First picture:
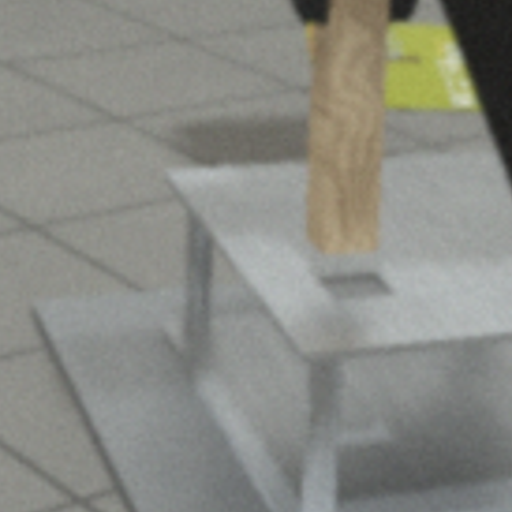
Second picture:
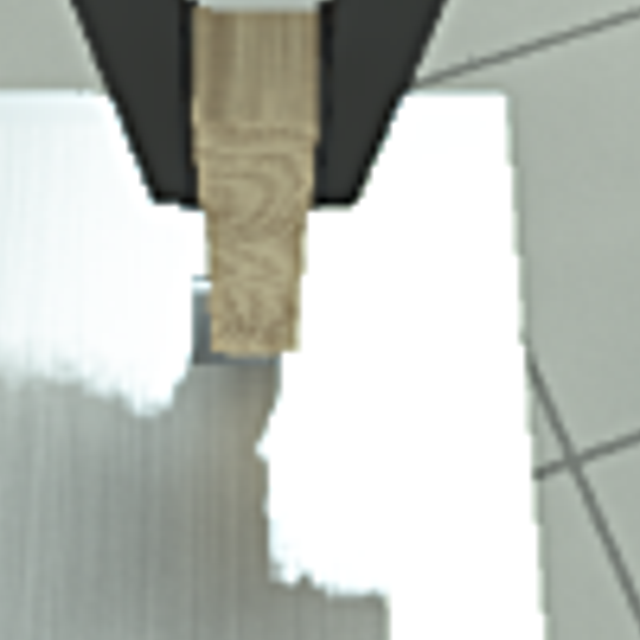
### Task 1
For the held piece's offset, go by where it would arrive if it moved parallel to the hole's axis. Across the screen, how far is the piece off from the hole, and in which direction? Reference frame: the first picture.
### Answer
2.8 mm to the left

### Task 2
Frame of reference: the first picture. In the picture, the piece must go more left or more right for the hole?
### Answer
More right

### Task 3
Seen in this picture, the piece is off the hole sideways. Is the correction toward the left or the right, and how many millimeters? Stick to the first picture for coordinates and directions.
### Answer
Toward the right, 2.8 mm

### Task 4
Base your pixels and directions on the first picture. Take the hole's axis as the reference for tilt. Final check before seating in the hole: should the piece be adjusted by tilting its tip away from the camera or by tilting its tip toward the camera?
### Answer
It should be adjusted by tilting its tip 3° away from the camera.
